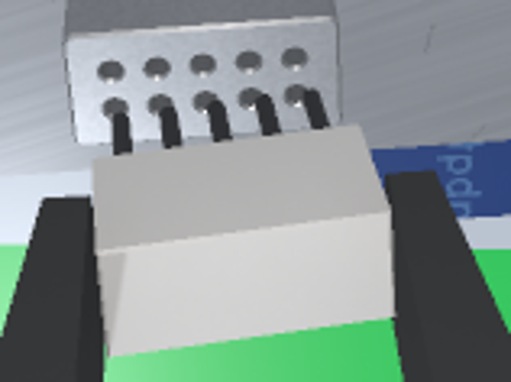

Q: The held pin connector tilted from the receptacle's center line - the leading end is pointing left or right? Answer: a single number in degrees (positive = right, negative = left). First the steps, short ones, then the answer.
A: Leading end at (218, 129)
20 mm back along its center line: (242, 254)
If it were straight, that would be at (226, 278)
The difference has a component of 18.0 px right
At about 10.81 px/mm, that's 18.0 / 10.81 = 1.7 mm
Its rear end leans asin(1.7 / 20) = 5° that way, so its leading end points left
Final answer: -5
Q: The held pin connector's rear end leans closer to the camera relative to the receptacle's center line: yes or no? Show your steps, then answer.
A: If it were straight, the held pin connector would be seen about 41° from end-on
It's seen about 34° from end-on
Its rear end leans 41 - 34 = 7° closer to the camera, so its leading end points farther from the camera
Final answer: yes
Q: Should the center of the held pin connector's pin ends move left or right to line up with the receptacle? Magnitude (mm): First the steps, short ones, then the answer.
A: Leading end at (218, 129), receptacle at (204, 83)
Gap along the axis ≈ 7.6 mm
Pushed straight in, it lands at (215, 82)
Its miss has a component of 11.0 px right
Scale that way ≈ 9.01 px/mm
Offset = 11.0 / 9.01 = 1.2 mm
Final answer: left, 1.2 mm
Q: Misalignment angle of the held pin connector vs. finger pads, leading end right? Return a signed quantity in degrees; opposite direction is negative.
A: -5
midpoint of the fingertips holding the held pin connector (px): (242, 240)
